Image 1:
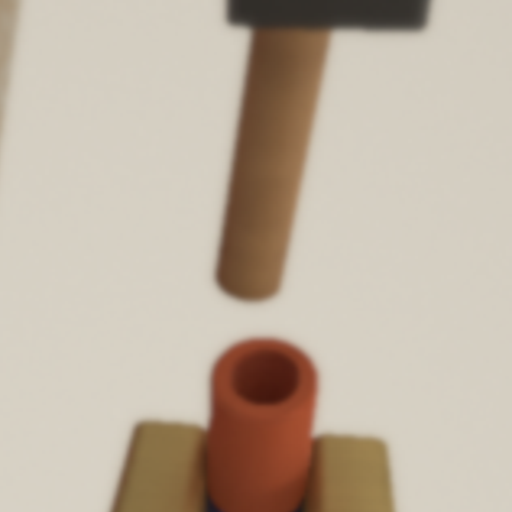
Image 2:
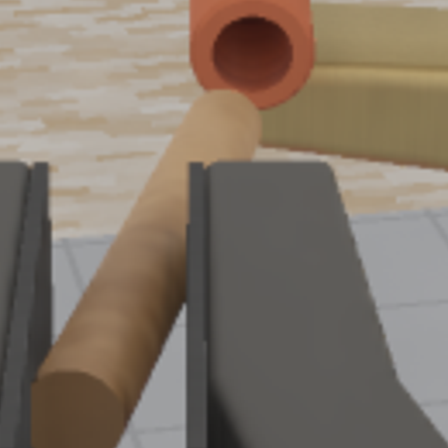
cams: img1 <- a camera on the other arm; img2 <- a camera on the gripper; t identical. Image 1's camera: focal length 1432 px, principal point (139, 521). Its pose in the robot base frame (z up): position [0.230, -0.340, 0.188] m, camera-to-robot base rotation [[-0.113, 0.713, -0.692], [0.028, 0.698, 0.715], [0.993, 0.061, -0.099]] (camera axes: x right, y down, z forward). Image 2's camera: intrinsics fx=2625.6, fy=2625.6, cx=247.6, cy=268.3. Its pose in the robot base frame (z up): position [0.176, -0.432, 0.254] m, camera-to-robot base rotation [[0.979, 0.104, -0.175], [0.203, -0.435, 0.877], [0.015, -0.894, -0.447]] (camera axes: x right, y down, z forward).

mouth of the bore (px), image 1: (264, 376)
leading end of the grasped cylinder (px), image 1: (248, 279)
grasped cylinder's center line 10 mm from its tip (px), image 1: (267, 167)
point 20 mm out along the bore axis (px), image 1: (279, 194)
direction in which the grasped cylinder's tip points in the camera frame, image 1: [-0.08, 0.64, 0.76]
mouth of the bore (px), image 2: (252, 54)
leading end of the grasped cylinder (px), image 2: (223, 126)
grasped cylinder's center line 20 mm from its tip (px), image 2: (173, 224)
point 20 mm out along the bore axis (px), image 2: (259, 167)
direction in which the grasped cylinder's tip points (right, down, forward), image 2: [0.14, -0.34, 0.93]
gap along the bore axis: 9 mm
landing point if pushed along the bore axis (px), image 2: (222, 78)
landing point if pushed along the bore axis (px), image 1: (243, 354)

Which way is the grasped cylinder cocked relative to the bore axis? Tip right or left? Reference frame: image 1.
left

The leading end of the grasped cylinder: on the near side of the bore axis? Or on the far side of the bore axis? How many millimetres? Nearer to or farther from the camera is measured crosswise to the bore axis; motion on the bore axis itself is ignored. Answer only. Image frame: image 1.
far side, 2 mm

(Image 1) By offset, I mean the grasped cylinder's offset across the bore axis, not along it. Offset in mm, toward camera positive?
-2 mm

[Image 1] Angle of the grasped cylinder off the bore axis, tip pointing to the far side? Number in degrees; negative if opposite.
-9

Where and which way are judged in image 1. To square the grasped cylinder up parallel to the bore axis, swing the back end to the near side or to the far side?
near side
